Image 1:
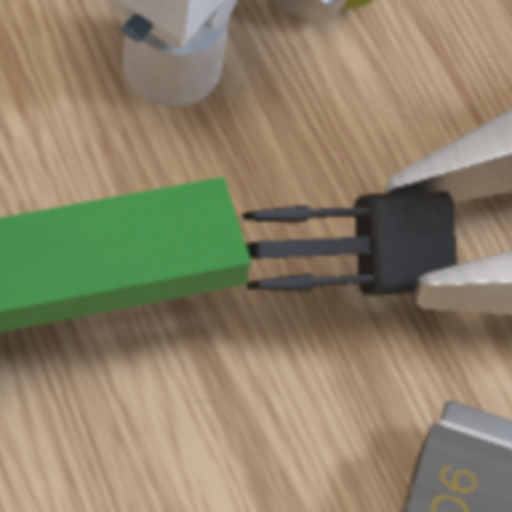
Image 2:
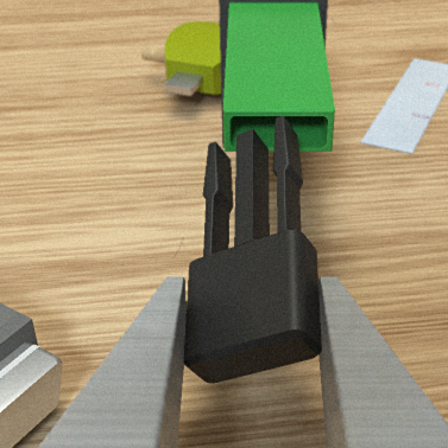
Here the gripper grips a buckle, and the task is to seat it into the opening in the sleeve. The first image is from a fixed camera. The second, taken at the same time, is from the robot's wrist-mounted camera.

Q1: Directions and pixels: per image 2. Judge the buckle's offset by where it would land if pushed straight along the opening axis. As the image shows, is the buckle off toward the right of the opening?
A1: No
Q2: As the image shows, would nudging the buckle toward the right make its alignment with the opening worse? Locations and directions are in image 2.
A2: No
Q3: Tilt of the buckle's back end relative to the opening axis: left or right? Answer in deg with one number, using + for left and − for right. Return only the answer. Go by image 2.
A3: 1
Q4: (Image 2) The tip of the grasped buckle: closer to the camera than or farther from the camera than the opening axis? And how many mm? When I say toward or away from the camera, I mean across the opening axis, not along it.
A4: 0.6 mm farther
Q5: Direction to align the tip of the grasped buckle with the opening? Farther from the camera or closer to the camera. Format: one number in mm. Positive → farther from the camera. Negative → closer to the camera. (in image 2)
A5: -0.6
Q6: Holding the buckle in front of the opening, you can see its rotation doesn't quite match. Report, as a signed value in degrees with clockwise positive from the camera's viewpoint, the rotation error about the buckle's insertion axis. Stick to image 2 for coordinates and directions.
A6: -28 degrees
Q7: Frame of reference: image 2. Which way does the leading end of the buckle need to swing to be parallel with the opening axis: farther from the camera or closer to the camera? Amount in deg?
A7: 16 degrees farther
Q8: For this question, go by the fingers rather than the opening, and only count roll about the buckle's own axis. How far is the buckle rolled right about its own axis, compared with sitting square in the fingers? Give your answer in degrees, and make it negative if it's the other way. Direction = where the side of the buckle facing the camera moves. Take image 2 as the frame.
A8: -28
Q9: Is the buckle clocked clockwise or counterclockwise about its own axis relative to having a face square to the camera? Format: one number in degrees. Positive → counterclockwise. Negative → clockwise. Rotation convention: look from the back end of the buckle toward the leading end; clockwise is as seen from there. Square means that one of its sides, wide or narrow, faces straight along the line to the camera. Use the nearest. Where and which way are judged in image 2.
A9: 28
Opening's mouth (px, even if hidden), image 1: [235, 230]
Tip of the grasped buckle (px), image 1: [250, 250]
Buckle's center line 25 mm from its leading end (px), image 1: [349, 246]
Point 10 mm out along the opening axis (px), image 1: [278, 221]
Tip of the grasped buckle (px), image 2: [252, 140]
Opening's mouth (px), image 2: [278, 131]
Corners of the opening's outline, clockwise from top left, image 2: [229, 115], [328, 115], [326, 147], [230, 147]
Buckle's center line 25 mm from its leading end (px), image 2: [252, 237]
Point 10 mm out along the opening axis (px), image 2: [279, 157]
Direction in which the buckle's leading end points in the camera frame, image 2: [0.00, -0.81, 0.58]
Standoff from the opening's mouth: 2.1 mm
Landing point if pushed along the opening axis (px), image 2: [252, 135]
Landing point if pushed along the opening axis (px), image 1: [241, 252]
